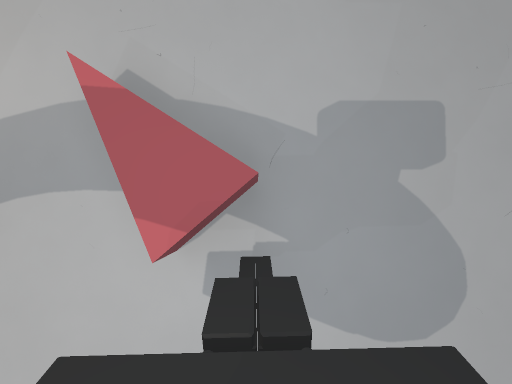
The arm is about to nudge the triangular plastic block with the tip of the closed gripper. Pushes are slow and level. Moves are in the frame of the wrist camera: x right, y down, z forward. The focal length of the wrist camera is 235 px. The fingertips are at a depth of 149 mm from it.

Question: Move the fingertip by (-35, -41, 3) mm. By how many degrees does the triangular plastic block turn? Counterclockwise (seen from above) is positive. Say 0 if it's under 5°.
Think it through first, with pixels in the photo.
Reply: The push goes from (255, 266) to (201, 201).
In the photo, it goes mostly up.
The center of mass is at (170, 166).
The push's line passes through the center of mass.
Pushing up, through the center of mass, slides it with almost no turn.
Answer: 0

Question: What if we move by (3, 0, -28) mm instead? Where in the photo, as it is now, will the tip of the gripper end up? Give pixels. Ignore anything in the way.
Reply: (260, 283)

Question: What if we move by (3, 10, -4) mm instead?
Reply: (260, 284)

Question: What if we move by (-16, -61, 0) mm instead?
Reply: (230, 169)
